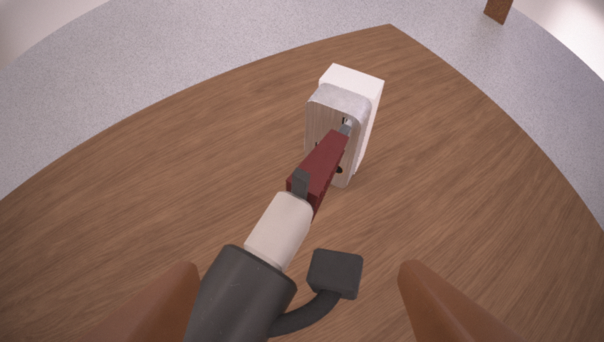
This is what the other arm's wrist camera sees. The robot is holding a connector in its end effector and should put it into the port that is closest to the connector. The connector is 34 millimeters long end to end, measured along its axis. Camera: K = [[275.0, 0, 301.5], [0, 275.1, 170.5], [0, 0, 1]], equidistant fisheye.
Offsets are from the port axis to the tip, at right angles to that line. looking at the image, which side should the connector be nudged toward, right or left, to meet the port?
left
